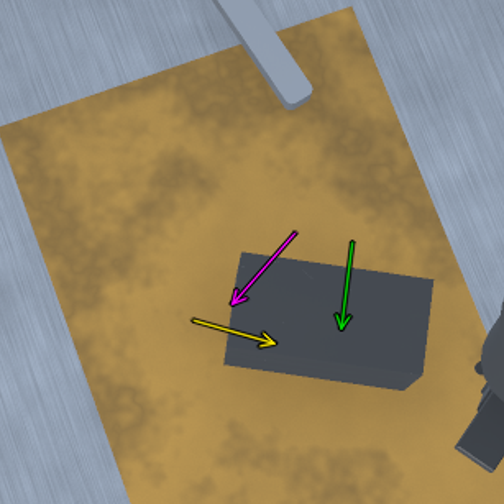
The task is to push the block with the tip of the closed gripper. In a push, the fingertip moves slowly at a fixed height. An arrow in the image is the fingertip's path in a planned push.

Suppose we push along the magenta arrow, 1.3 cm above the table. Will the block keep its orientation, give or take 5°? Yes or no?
No
